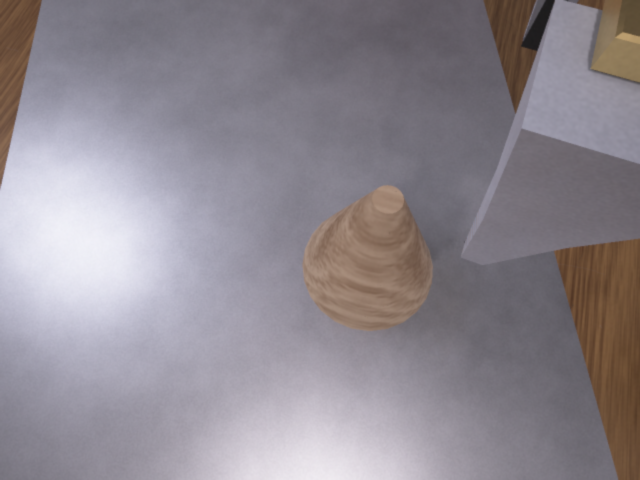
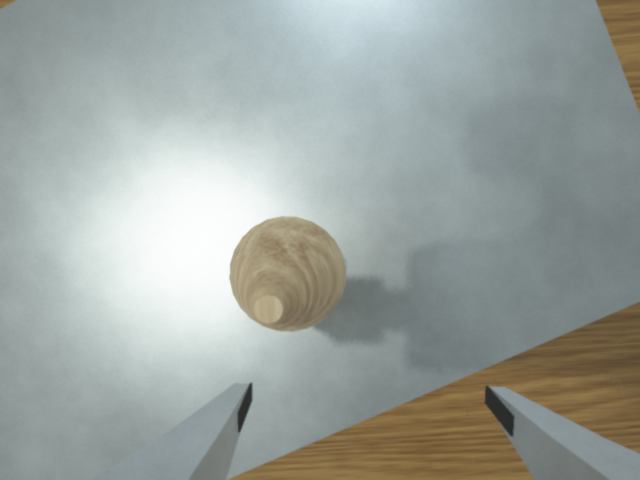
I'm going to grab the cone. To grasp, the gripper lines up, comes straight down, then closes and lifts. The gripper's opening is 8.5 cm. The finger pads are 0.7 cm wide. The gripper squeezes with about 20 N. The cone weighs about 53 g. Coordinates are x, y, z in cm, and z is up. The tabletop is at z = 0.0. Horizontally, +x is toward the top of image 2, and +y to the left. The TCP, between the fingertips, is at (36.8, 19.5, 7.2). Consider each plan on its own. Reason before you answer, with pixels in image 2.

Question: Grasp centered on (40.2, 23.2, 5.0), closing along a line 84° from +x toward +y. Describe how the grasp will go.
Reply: Open fingertips: (173, 277) and (377, 301)
Their height above the table: 5.0 cm
Way in: clear.
The fingers overlap it by 2.1 cm from their tips.
Width at the pads: 2.5 cm
Once gripped, the pads press on it about 20° from head-on.
Weight: about 53 g
Center of mass: (283, 282), 0.3 cm horizontally from the middle of where it's gripped
The pads can hold that.
Answer: It's held firmly, and lifts cleanly.

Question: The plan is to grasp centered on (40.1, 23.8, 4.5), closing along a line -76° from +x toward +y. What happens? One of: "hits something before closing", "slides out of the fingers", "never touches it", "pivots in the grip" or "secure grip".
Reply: Open fingertips: (166, 312) and (358, 266)
Their height above the table: 4.5 cm
Way in: clear.
The fingers overlap it by 2.6 cm from their tips.
Width at the pads: 2.9 cm
Once gripped, the pads press on it about 20° from head-on.
Weight: about 53 g
Center of mass: (283, 282), 0.3 cm horizontally from the middle of where it's gripped
The pads can hold that.
Answer: secure grip

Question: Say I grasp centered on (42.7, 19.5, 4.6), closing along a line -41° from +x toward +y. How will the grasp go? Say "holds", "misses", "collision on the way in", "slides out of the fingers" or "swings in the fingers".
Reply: Open fingertips: (298, 304) and (433, 150)
Their height above the table: 4.6 cm
Way in: a finger hits the cone at (283, 317).
Answer: collision on the way in

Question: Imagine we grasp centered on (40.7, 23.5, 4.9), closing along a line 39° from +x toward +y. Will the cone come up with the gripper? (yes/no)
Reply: Open fingertips: (201, 197) and (332, 354)
Their height above the table: 4.9 cm
Way in: clear.
The fingers overlap it by 2.2 cm from their tips.
Width at the pads: 2.5 cm
Once gripped, the pads press on it about 20° from head-on.
Weight: about 53 g
Center of mass: (283, 282), 0.3 cm horizontally from the middle of where it's gripped
The pads can hold that.
Answer: yes

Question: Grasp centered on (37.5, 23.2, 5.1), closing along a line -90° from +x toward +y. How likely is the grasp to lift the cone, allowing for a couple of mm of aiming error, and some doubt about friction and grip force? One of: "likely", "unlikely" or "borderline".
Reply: Open fingertips: (173, 352) and (376, 355)
Their height above the table: 5.1 cm
Way in: clear.
Between the pads: nothing. They close 0.8 cm to the side of it.
Answer: unlikely
